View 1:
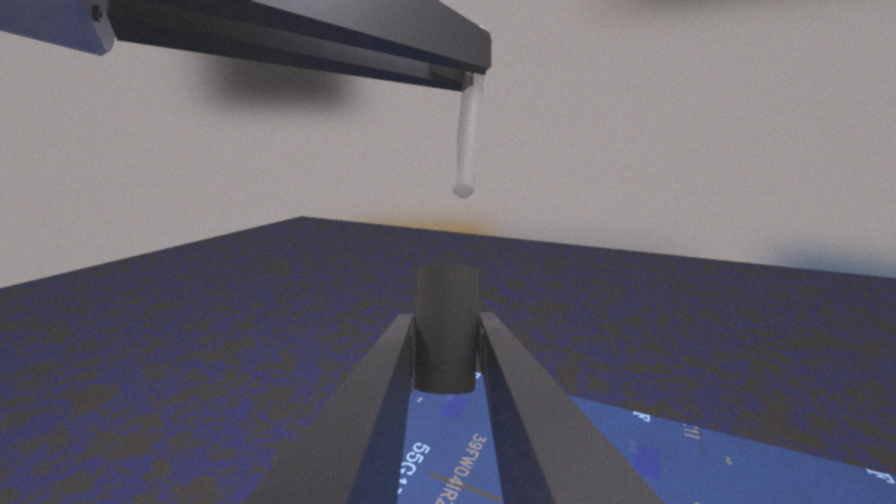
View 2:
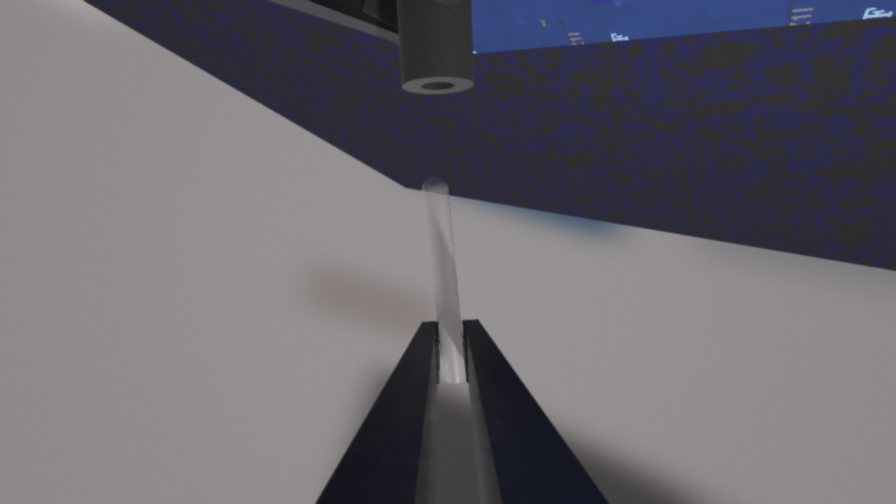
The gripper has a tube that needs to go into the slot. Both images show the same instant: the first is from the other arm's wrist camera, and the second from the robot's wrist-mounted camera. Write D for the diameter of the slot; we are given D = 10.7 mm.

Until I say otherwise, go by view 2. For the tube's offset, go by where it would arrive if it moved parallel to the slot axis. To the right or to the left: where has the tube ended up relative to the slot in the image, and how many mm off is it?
To the left, 3 mm
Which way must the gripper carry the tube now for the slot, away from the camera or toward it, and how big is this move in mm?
Toward the camera, 4 mm.
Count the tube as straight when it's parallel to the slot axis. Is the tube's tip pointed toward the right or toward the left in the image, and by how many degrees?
Toward the left, 3°
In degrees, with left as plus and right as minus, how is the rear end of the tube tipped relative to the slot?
-3°
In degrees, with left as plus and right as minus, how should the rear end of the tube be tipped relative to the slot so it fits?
+3°
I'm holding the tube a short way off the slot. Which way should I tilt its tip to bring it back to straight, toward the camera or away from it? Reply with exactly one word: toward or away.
away
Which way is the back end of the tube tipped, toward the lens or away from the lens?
Away from the lens
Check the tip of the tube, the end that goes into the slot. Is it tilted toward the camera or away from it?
Toward the camera
